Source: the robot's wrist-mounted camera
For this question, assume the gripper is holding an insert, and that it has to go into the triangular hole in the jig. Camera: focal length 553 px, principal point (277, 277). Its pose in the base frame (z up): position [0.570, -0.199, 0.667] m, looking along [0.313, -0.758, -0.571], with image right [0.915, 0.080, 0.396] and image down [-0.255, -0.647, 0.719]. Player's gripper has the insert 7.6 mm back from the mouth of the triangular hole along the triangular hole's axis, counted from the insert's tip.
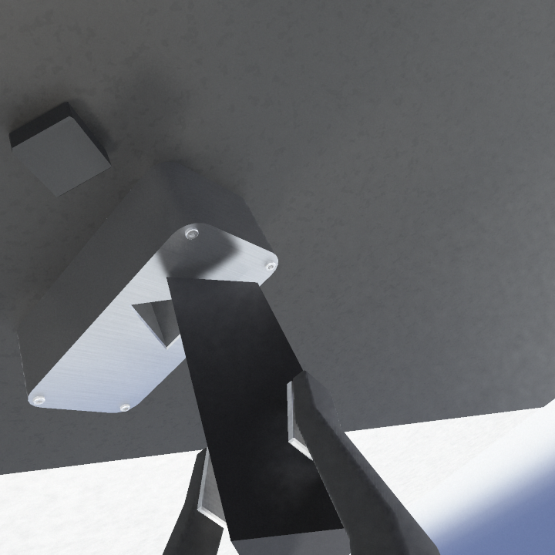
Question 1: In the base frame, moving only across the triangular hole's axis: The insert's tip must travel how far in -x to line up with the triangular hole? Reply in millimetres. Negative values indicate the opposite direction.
12

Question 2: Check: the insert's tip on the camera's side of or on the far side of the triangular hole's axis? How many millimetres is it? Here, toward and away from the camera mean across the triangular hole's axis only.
Camera's side, 11 mm

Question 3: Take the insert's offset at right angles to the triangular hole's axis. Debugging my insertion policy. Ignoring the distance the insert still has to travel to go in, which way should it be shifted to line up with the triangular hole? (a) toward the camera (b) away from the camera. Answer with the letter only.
b

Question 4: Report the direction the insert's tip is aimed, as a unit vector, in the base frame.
[0.12, -0.34, -0.93]

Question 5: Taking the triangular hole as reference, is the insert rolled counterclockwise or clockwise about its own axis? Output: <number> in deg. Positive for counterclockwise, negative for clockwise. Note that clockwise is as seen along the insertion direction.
-3

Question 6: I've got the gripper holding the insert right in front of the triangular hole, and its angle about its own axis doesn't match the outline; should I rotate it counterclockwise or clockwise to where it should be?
Rotate it 3° counterclockwise.

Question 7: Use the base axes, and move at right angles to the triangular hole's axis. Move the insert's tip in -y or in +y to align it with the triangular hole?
-y

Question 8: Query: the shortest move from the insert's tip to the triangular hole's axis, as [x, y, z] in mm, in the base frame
[-11.9, -13.1, 0.0]

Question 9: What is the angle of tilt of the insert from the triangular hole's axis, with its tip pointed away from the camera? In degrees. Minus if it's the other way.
21

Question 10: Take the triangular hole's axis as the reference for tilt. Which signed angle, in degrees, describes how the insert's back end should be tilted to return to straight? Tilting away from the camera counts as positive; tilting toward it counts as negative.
+21°

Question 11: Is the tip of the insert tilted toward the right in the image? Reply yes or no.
yes

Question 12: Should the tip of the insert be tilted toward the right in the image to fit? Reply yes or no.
no
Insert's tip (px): (208, 302)
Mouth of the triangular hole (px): (174, 316)
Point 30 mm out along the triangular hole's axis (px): (198, 379)
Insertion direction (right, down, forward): [-0.40, -0.72, 0.57]
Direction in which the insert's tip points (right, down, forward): [-0.28, -0.48, 0.83]
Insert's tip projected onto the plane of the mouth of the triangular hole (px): (202, 288)
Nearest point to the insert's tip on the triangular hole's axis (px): (179, 331)
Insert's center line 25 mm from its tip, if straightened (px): (231, 355)
